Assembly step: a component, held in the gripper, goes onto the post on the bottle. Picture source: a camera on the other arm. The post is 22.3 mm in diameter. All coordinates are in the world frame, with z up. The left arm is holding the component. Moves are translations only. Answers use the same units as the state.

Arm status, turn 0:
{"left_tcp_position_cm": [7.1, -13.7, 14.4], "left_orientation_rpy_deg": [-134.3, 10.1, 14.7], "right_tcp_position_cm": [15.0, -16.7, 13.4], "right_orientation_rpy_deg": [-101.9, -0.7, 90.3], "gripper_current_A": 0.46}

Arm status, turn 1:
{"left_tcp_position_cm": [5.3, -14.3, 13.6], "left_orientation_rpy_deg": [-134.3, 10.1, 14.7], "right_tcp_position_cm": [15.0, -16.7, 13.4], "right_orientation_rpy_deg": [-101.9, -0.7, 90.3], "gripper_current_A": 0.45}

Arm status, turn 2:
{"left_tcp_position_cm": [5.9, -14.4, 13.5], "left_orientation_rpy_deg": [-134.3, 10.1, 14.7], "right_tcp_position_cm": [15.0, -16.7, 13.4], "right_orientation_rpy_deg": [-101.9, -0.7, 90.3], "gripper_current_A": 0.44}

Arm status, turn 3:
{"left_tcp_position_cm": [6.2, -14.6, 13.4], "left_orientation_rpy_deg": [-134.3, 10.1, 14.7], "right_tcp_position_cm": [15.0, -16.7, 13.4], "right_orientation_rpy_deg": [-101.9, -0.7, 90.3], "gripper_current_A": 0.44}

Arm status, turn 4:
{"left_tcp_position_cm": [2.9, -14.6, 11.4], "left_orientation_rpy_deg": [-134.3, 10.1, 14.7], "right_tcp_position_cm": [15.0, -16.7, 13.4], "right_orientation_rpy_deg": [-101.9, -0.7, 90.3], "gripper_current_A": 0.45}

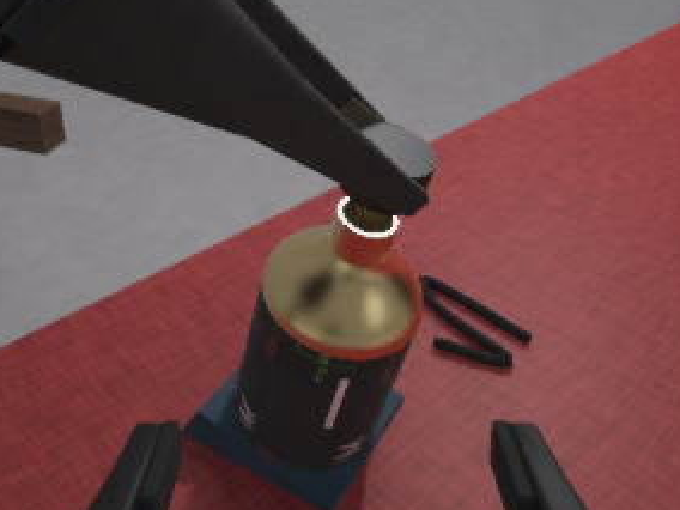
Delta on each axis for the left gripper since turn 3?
[-3.3, 0.0, -2.0]
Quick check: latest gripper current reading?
0.45 A
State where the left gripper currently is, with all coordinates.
[2.9, -14.6, 11.4]
